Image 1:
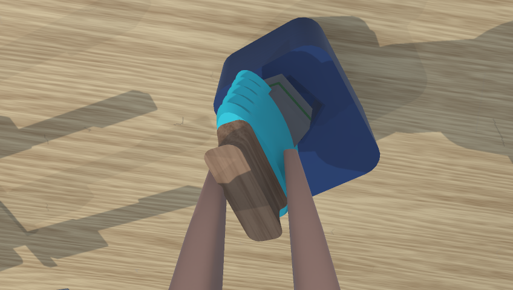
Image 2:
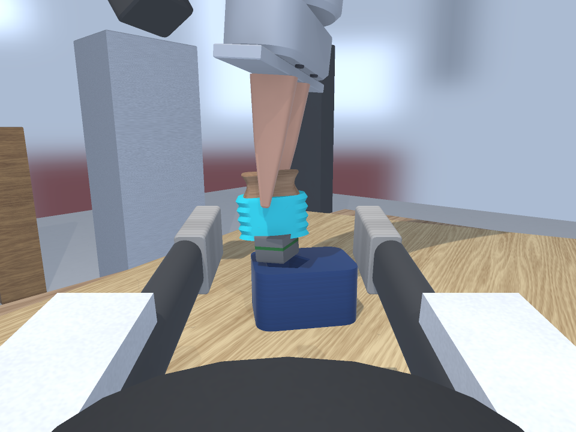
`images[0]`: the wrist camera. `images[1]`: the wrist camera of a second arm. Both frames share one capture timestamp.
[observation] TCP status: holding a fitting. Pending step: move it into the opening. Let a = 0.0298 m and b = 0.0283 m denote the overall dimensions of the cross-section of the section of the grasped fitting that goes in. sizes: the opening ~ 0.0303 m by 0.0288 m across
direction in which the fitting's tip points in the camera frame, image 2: [0.05, 0.94, 0.35]
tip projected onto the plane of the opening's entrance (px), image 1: x=273, y=101
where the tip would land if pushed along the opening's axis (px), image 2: x=275, y=261
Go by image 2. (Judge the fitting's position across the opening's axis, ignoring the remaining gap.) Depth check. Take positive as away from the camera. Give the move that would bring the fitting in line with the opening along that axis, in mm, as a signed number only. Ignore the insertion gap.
+2
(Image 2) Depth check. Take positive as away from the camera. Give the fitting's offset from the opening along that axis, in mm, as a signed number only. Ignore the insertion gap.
-2
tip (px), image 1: x=273, y=107
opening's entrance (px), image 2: x=285, y=260
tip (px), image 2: x=275, y=254
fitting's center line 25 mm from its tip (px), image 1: x=262, y=140
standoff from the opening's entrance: 5 mm
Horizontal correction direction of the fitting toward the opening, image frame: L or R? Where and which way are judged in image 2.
R
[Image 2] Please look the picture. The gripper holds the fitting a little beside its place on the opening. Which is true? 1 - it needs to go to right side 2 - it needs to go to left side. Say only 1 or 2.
1
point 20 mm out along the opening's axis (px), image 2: x=285, y=231
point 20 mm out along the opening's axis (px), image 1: x=285, y=138
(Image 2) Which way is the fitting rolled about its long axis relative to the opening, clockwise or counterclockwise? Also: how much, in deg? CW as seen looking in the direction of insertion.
7° clockwise
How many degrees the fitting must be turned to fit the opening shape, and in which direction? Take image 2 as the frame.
7° counterclockwise
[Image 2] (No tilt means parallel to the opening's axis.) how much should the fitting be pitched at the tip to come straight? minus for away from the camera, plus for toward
+8°
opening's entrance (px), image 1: x=284, y=113
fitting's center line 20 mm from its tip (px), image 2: x=273, y=226
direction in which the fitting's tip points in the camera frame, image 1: [0.18, -0.53, 0.83]
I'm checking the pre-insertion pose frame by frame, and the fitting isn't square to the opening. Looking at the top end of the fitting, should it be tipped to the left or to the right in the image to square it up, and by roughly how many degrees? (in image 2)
To the right, about 3°
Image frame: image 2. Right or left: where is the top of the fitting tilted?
left
